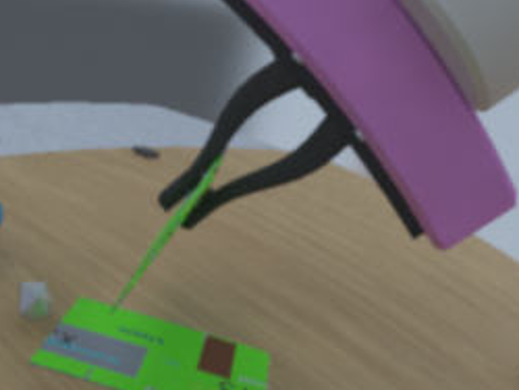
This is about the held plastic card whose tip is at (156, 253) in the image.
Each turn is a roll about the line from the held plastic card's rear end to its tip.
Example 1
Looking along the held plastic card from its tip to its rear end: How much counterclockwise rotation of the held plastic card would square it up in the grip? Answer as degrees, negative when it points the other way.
-12
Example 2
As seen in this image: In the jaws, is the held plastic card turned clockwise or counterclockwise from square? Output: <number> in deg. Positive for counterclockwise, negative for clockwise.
12
